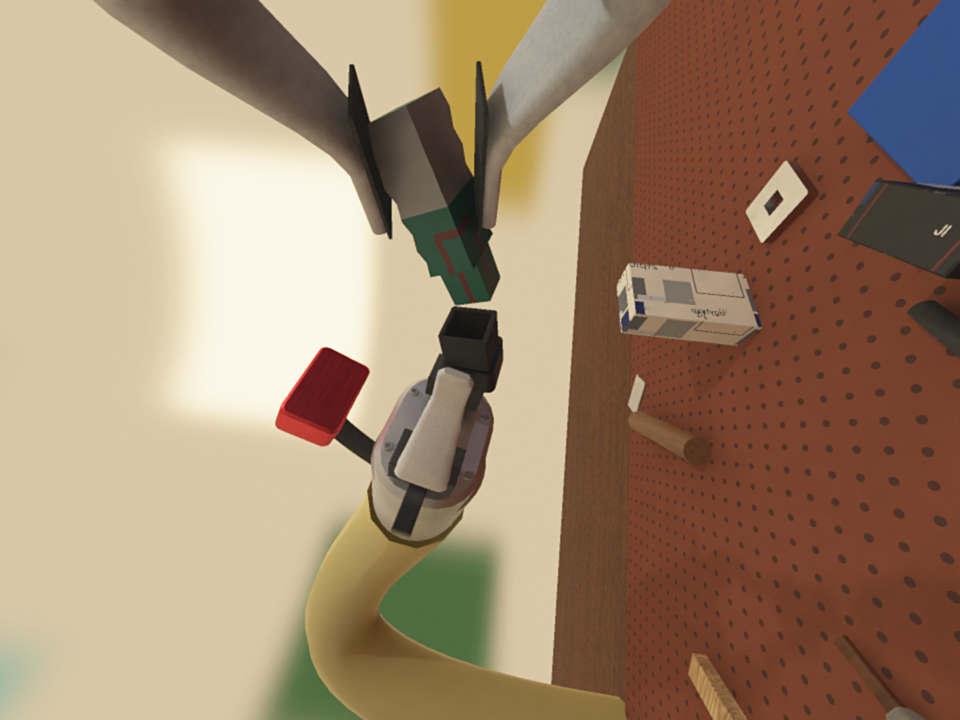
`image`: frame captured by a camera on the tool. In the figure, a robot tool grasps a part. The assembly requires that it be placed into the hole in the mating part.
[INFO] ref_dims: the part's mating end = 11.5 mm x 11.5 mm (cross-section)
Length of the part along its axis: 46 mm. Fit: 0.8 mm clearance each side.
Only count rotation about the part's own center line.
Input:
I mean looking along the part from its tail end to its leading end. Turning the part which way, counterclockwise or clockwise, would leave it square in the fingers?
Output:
counterclockwise
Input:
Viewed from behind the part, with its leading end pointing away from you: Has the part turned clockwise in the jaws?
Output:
yes
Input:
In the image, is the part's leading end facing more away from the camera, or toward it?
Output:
away
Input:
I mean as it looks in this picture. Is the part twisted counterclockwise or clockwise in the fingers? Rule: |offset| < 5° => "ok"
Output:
clockwise
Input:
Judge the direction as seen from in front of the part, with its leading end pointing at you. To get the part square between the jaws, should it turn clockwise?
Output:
yes
